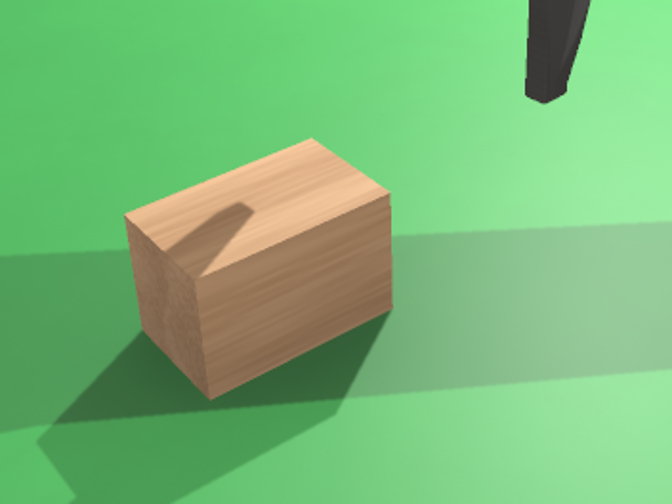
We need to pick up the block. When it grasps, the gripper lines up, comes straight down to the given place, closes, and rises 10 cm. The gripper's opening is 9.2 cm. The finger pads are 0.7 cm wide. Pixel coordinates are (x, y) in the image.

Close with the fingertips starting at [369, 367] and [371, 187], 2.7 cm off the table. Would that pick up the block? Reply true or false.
false
